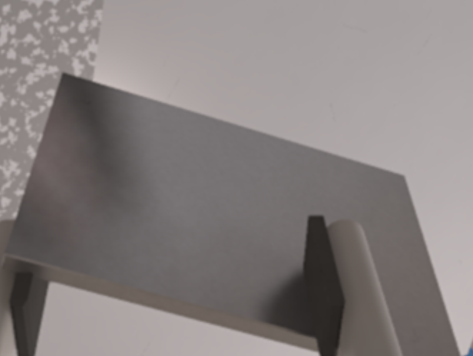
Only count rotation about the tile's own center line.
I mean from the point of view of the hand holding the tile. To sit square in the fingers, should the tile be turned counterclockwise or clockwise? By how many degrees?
18 degrees counterclockwise
